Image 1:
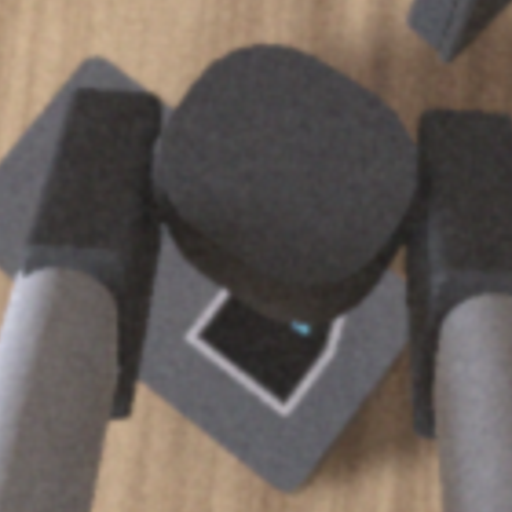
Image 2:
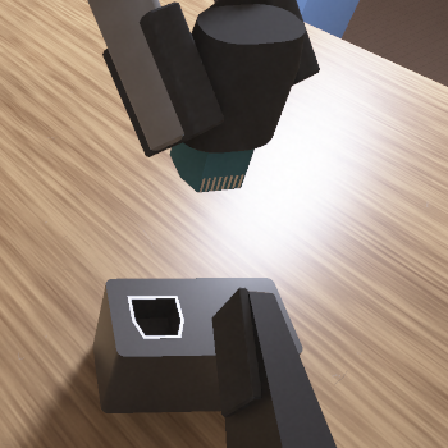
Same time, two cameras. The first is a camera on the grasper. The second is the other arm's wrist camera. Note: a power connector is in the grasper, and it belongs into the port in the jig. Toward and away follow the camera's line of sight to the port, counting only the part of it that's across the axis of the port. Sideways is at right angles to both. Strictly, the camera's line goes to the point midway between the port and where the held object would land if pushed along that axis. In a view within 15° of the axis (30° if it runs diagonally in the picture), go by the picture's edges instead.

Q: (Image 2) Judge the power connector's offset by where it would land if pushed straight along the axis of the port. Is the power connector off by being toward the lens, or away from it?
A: Toward the lens, 3.9 mm.

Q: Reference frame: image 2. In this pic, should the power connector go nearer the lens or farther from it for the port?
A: Farther

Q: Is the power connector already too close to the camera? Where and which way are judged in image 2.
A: Yes

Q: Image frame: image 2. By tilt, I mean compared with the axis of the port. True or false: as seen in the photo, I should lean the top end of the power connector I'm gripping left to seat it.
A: False

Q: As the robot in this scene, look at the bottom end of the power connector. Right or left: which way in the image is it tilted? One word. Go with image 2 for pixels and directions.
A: right

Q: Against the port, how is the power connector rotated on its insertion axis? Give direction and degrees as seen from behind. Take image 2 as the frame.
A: Anticlockwise 4°
